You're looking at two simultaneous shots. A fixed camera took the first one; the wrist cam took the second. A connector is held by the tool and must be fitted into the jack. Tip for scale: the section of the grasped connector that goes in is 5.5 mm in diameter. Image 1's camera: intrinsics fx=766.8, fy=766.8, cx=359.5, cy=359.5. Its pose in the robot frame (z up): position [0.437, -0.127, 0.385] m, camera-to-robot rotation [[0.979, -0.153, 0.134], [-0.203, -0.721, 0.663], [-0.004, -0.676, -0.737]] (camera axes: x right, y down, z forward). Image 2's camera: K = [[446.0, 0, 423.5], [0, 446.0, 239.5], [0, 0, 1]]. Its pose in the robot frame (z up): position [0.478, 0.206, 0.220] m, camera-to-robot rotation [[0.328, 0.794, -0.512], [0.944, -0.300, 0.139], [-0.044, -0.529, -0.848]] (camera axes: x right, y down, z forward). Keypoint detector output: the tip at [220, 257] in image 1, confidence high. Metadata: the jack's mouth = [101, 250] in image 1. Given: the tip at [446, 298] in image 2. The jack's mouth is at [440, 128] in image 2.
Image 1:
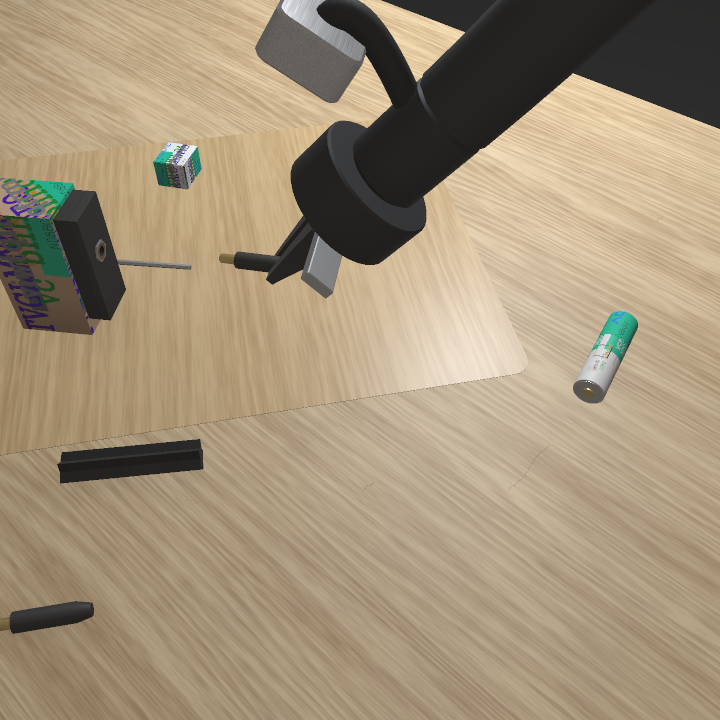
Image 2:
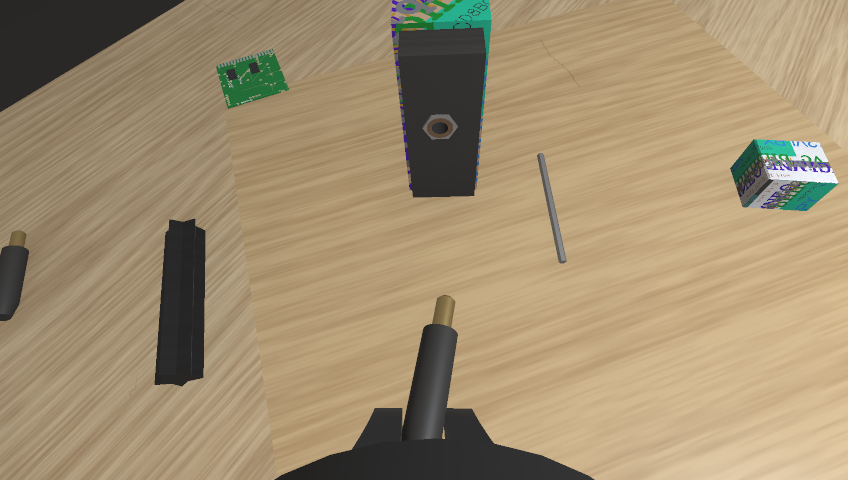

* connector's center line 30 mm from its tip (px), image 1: [267, 263]
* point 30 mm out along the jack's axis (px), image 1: [151, 255]
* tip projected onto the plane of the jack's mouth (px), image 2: [441, 124]
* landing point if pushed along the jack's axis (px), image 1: [101, 248]

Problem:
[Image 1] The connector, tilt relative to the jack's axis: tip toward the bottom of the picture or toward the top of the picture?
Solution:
up

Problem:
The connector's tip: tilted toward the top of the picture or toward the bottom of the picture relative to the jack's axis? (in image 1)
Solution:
up

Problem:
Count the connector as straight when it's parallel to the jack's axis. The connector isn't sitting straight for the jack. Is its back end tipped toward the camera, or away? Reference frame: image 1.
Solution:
Toward

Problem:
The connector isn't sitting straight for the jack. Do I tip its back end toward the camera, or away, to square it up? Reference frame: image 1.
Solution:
Away

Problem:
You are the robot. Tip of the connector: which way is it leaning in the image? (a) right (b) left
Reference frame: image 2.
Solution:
a
